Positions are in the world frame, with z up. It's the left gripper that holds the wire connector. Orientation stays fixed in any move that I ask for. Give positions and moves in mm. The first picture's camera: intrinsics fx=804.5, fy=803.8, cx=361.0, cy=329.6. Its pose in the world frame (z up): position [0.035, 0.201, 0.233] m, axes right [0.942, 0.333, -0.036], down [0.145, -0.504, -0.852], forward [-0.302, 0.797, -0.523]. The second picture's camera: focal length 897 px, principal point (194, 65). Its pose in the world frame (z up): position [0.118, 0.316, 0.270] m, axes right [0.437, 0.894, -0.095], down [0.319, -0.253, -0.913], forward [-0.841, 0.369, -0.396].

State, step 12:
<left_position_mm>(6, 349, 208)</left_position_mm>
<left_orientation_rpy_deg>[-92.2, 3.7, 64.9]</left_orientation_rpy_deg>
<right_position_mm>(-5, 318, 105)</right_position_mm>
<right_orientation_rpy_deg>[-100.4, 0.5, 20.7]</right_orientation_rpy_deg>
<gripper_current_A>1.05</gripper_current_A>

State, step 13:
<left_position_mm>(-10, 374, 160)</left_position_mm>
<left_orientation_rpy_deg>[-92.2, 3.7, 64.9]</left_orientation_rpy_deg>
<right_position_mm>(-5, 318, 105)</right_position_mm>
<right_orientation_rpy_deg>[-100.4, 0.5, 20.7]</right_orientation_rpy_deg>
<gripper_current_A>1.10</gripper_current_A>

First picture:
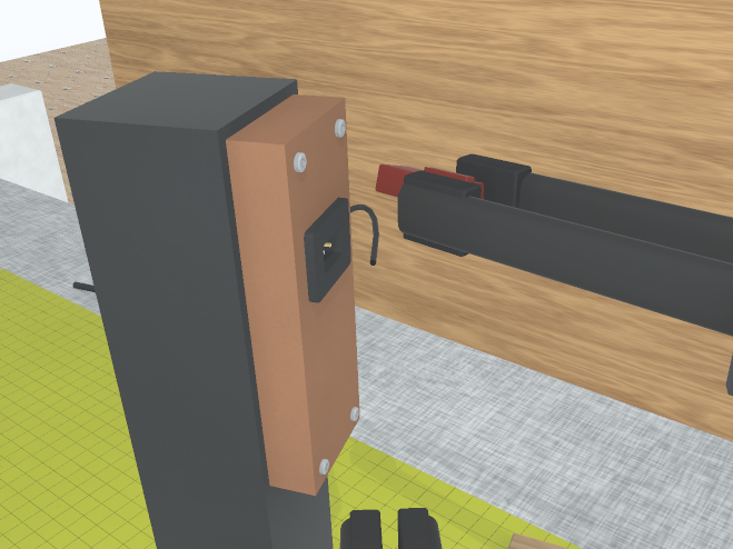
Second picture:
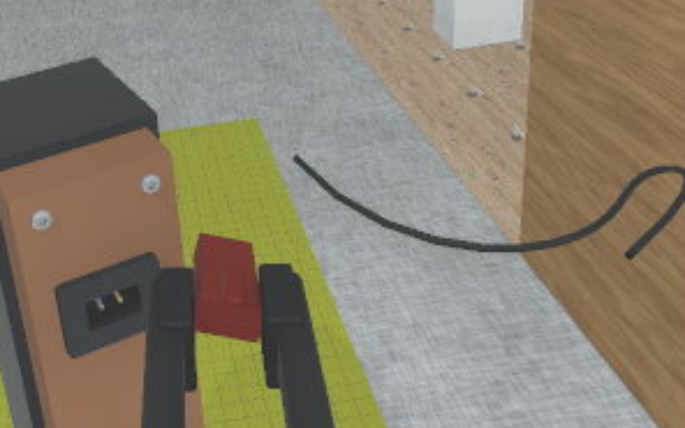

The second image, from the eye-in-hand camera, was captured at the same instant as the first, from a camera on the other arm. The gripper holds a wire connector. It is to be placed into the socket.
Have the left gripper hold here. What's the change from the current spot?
(0, 0, 0)

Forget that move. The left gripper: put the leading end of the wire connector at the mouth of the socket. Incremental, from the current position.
(-7, -23, -10)

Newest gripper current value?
1.10 A
